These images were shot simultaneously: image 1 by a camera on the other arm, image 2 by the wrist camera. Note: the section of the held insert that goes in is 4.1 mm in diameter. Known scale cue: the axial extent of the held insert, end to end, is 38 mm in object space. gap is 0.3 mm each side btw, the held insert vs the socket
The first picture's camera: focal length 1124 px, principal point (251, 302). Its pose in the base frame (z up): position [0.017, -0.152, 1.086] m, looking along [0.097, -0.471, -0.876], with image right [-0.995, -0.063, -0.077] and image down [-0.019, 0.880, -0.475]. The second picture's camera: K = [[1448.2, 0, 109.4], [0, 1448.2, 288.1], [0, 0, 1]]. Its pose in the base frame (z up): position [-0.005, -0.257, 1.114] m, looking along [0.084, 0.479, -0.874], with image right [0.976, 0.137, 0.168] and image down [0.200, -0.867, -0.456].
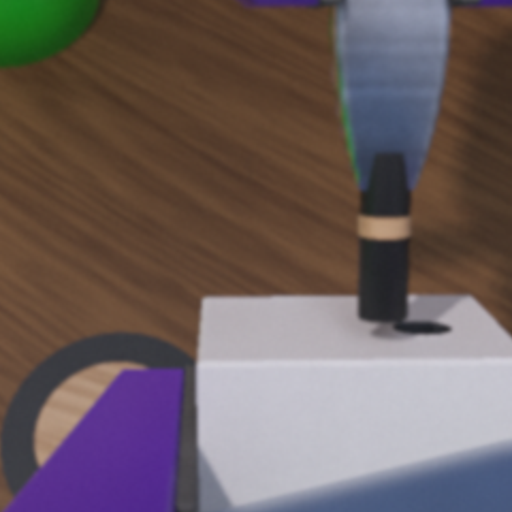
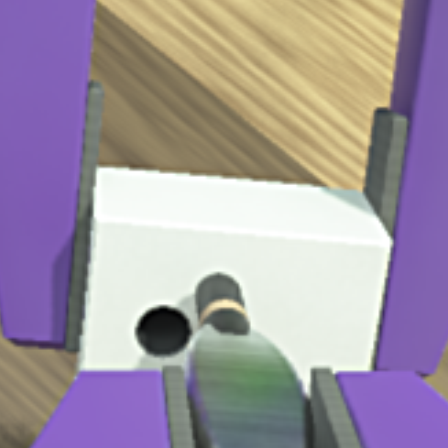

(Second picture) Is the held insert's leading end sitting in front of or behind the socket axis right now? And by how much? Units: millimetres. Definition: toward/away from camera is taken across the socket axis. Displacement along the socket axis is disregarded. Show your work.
The second picture: leading end at (217, 293), socket at (163, 331)
The first picture: leading end at (382, 317), socket at (422, 327)
Let g be the gap along the axis, d the offset away from the second picture's camera, and s the offset to the right in the second picture
s ≈ 5.3 mm
In the second picture it looks -2.8 mm out along the axis: 0.38 g + 0.92 d - 0.05 s = -2.8
In the first picture it looks 0.7 mm out along the axis: 0.97 g + 0.22 d - 0.1 s = 0.7
Solving: g = 2.1 mm, d = -3.6 mm
Answer: In front, 3.6 mm
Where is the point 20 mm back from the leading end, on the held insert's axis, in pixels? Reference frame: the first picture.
(388, 68)
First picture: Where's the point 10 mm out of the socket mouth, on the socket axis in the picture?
(425, 213)
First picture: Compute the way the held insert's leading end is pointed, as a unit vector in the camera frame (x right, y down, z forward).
[0.00, 0.97, 0.22]
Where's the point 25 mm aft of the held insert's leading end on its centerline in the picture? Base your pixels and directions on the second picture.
(244, 417)
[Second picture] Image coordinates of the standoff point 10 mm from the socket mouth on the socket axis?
(168, 377)
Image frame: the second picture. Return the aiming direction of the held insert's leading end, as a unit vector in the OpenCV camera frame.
[-0.01, -0.35, 0.94]
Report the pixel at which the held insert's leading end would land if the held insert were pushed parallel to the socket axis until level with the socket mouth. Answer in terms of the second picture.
(215, 285)
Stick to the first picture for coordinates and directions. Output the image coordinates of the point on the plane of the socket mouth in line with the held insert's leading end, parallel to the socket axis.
(381, 342)
